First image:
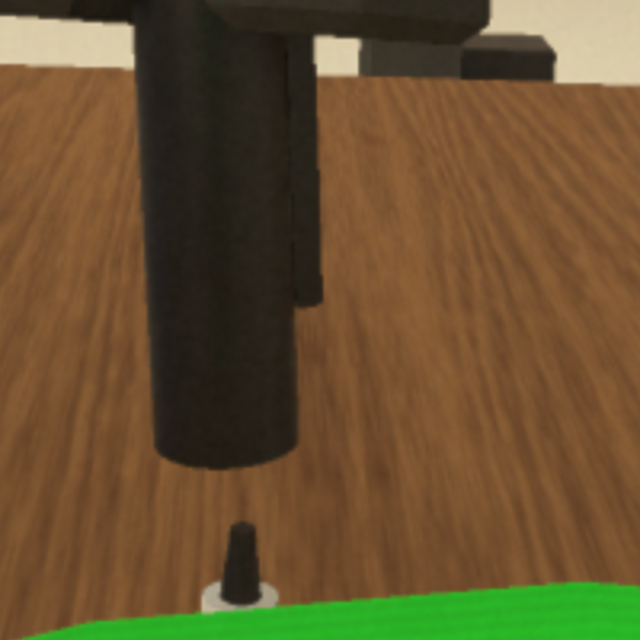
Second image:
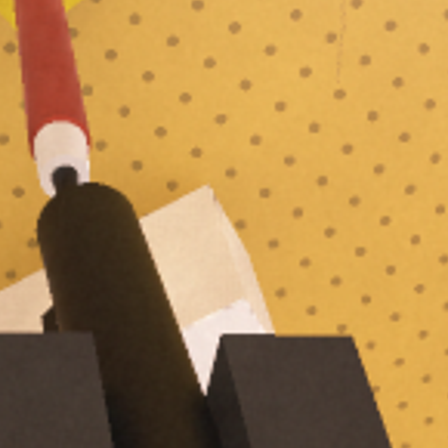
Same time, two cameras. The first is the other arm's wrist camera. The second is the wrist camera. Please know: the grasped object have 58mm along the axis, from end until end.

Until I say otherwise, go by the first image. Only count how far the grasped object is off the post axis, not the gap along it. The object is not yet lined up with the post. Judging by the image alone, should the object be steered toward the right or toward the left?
Toward the right
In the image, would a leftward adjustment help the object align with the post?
No
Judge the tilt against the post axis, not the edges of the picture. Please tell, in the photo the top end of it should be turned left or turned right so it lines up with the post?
right
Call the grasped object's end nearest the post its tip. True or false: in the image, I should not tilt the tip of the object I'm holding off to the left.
False
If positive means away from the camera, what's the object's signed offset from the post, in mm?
+1 mm
